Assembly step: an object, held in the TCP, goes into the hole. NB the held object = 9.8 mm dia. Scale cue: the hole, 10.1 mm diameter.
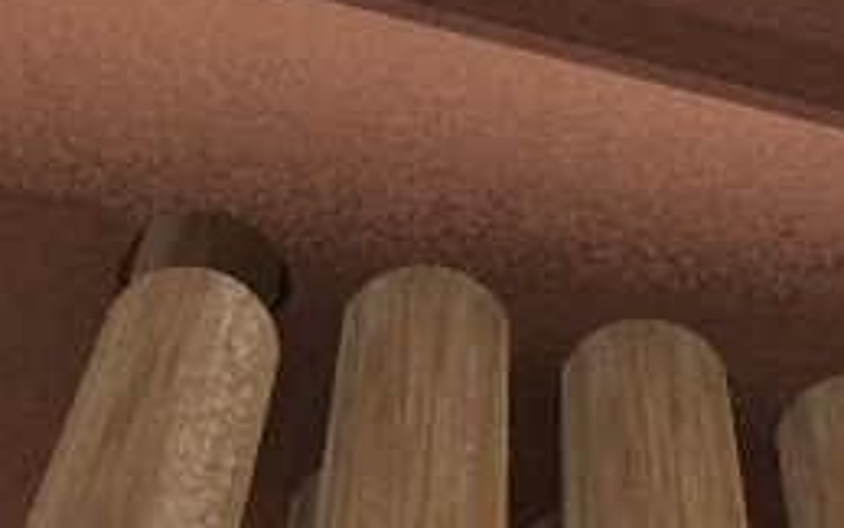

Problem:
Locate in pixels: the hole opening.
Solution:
(204, 288)

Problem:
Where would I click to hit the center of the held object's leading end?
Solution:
(189, 348)

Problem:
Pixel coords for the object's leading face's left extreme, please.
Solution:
(103, 326)

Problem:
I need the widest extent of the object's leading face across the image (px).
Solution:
177 px

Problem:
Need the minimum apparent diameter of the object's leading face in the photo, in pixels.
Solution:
160 px

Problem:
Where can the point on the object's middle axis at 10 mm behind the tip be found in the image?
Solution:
(155, 458)

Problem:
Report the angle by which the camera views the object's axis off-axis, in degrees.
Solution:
33 deg

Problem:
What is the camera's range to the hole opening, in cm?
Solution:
13.2 cm

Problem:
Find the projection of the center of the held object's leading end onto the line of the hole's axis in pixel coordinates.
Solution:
(188, 348)

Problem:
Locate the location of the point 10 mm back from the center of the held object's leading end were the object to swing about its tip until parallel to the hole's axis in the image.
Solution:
(159, 468)

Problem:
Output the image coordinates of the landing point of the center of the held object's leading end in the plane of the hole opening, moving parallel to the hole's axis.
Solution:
(205, 288)

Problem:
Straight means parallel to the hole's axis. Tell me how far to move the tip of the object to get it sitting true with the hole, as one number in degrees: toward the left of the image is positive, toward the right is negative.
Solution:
2°

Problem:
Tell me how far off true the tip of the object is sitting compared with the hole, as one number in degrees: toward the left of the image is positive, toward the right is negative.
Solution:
-2°

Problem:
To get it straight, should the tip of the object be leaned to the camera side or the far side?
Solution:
Lean it 3° to the camera side.

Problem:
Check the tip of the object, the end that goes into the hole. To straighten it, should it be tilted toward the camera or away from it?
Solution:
Toward the camera

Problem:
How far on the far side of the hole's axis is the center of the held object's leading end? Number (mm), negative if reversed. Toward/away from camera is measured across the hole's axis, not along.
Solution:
0.0
